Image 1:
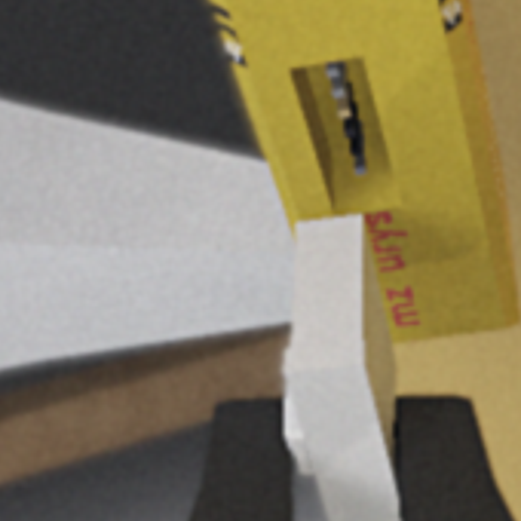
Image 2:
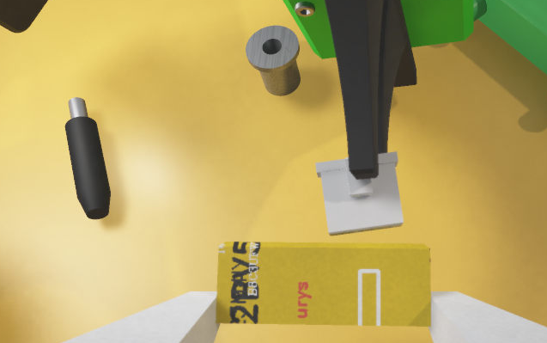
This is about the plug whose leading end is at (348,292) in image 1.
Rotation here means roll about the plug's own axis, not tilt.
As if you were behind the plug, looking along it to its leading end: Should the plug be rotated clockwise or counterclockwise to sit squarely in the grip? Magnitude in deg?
11 degrees clockwise
